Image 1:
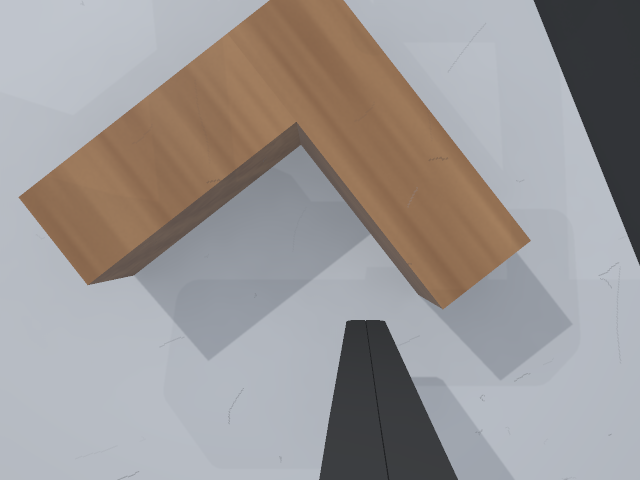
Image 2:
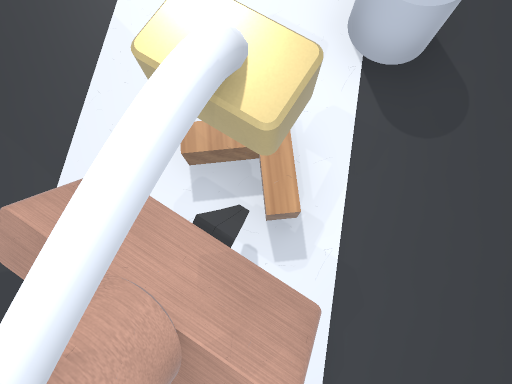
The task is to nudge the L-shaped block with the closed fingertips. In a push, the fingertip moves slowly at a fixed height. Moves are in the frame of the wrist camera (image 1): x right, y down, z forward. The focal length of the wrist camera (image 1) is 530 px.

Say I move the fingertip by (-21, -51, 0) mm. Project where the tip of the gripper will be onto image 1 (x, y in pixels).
(269, 91)

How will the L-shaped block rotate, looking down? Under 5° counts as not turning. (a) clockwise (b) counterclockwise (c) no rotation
c
